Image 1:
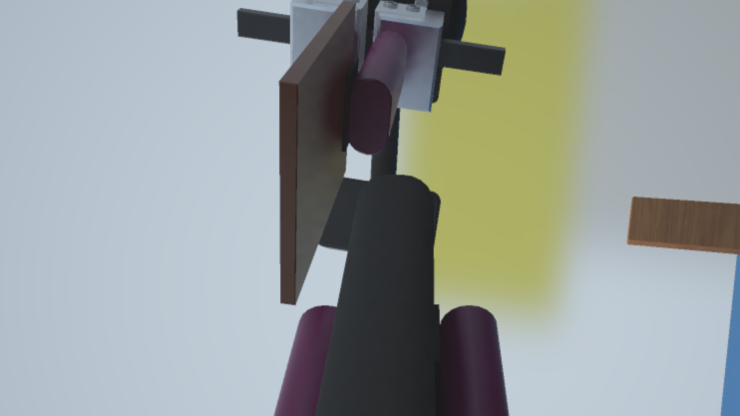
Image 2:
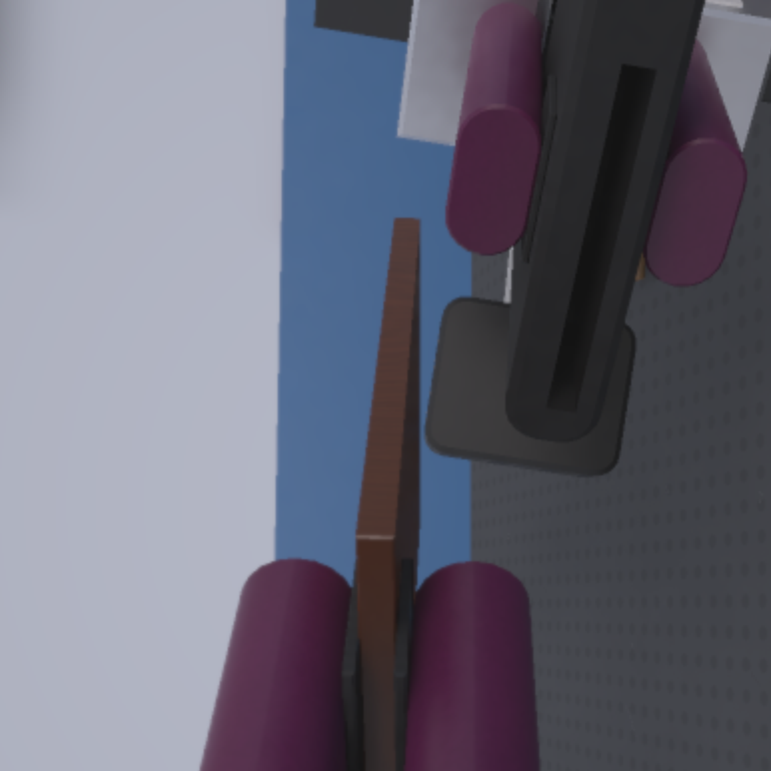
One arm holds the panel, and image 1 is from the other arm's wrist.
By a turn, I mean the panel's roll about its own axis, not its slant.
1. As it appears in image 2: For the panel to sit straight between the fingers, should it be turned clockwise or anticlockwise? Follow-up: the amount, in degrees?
0 deg
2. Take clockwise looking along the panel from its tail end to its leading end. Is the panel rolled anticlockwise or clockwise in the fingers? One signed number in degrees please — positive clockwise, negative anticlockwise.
0
